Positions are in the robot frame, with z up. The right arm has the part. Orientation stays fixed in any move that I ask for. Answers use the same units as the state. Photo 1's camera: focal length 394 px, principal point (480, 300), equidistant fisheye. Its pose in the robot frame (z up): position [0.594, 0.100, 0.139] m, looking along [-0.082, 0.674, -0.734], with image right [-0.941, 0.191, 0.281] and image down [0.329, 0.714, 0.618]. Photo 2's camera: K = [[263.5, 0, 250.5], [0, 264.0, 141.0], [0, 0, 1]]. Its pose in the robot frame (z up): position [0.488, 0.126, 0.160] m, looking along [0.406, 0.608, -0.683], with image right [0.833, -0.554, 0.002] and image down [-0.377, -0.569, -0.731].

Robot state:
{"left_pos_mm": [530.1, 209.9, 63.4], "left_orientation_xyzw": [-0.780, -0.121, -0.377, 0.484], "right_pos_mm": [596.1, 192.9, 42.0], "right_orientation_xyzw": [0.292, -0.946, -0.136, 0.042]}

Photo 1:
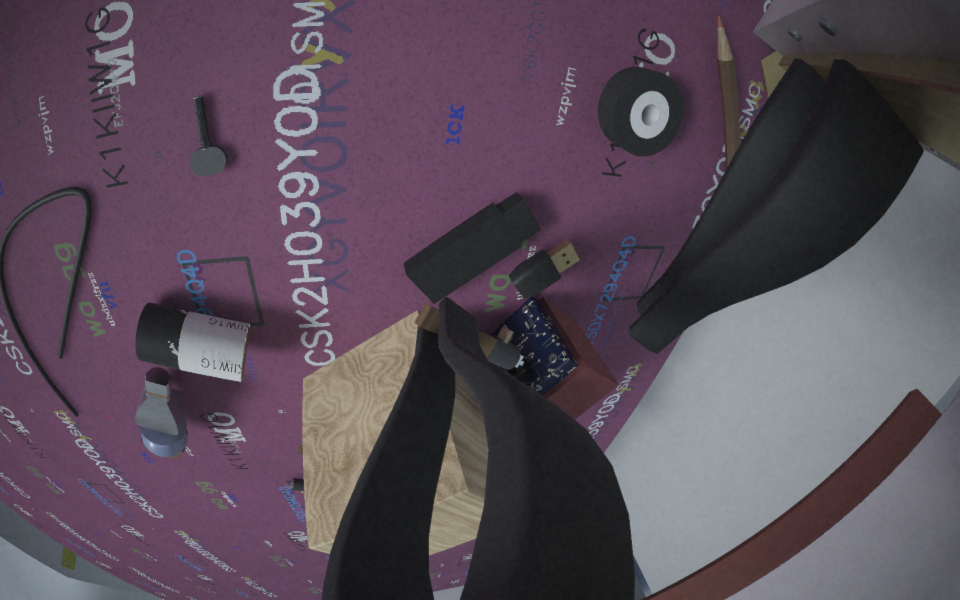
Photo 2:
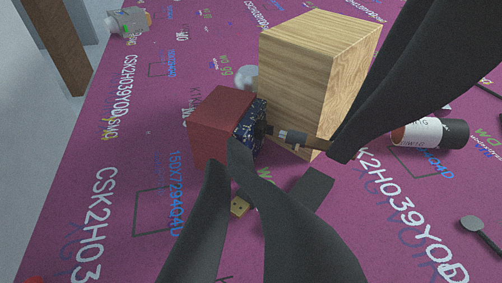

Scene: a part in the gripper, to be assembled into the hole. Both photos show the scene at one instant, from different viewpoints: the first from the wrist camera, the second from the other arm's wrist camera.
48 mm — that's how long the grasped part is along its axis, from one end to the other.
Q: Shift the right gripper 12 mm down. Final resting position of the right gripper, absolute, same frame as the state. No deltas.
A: [596.1, 192.9, 30.0]

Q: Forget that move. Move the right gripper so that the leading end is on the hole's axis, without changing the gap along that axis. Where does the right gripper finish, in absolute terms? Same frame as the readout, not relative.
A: [605.3, 199.2, 31.0]
